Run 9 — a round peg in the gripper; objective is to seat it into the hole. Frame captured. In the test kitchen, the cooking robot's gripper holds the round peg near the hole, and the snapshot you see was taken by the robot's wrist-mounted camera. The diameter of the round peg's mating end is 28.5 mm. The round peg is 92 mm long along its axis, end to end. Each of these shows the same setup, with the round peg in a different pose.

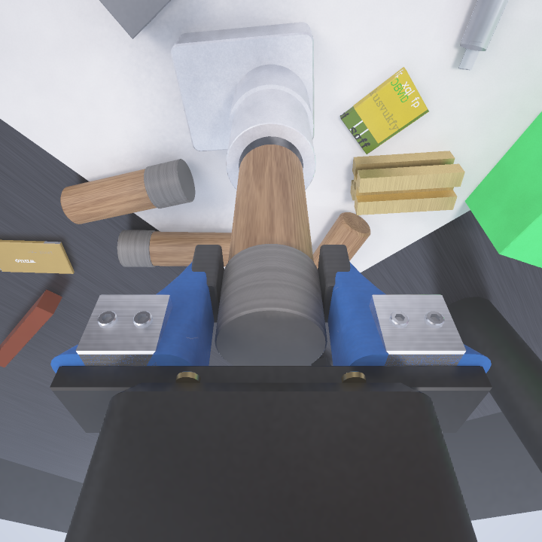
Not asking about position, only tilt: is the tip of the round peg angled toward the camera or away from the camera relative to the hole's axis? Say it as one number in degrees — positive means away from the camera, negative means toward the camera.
0.0
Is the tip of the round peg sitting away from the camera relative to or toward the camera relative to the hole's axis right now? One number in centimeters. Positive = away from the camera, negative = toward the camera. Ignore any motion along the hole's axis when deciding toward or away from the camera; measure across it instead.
0.00
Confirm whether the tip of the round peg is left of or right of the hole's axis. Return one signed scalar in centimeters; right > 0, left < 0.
0.00

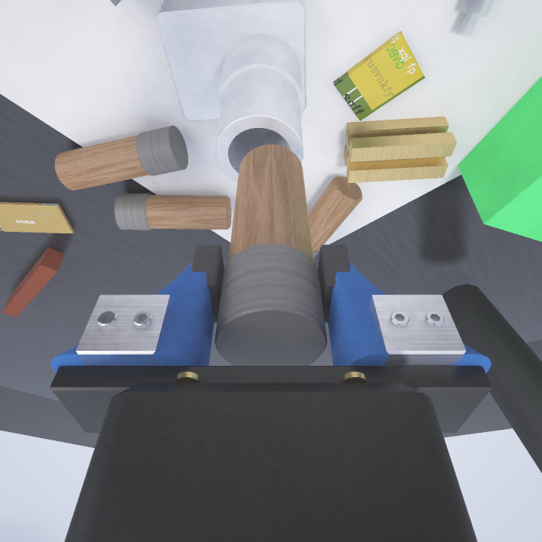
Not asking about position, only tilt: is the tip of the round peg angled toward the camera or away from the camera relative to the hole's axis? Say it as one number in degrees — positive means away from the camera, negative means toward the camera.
10.0
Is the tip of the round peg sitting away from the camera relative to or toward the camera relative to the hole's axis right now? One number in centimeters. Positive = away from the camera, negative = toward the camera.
-0.05
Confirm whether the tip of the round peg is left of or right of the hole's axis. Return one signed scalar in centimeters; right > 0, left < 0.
0.53

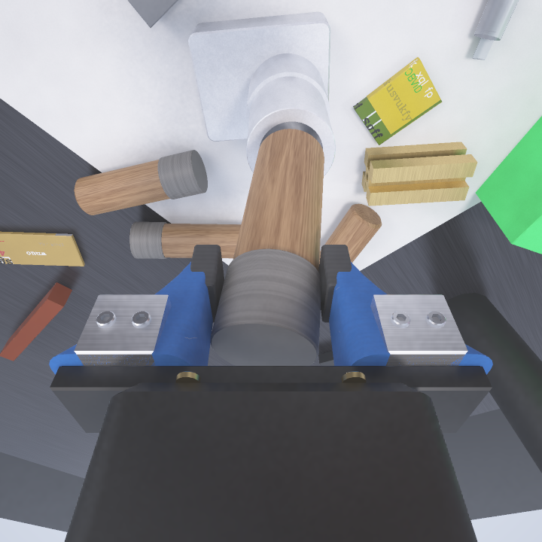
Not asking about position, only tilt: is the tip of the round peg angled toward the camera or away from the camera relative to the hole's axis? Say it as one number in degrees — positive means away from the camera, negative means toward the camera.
-6.6
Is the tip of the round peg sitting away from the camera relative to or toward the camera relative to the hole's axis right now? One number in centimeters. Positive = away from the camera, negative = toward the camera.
-0.41

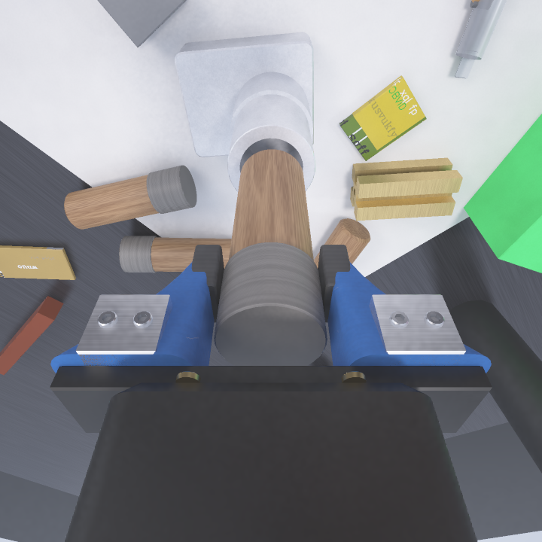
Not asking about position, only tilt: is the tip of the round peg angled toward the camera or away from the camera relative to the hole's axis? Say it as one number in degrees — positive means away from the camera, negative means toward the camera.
0.2
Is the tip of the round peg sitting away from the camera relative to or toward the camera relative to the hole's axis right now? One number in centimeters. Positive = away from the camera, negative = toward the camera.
0.04
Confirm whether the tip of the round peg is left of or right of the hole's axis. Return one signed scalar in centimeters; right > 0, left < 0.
0.02

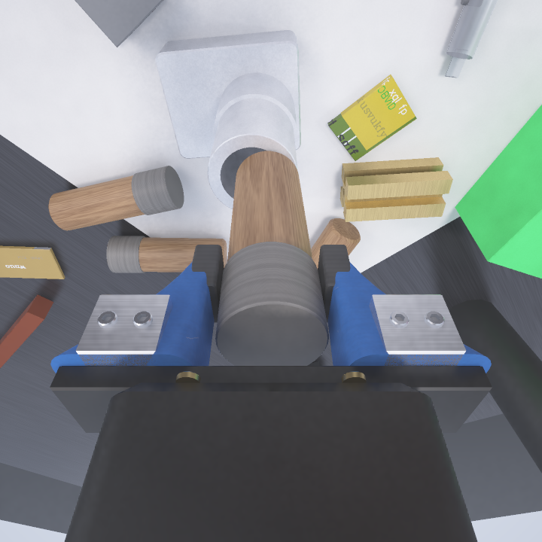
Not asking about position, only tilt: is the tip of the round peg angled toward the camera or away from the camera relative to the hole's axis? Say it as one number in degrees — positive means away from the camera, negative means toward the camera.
3.0
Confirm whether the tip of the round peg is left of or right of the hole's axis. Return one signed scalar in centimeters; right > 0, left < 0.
0.66

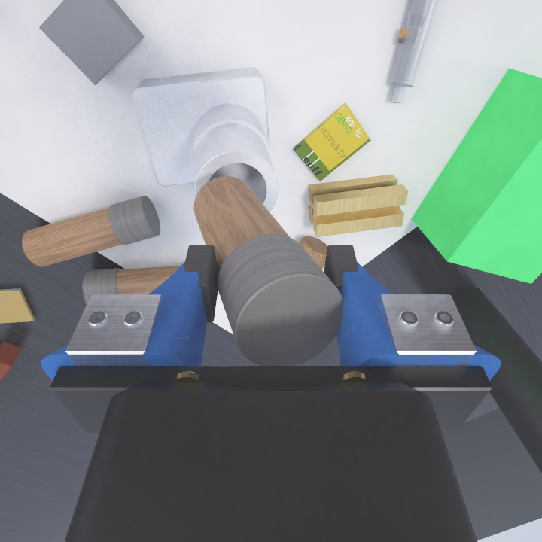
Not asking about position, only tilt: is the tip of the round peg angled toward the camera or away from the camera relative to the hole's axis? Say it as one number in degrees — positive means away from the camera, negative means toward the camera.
7.1
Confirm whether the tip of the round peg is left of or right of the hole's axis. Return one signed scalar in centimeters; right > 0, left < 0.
-0.69
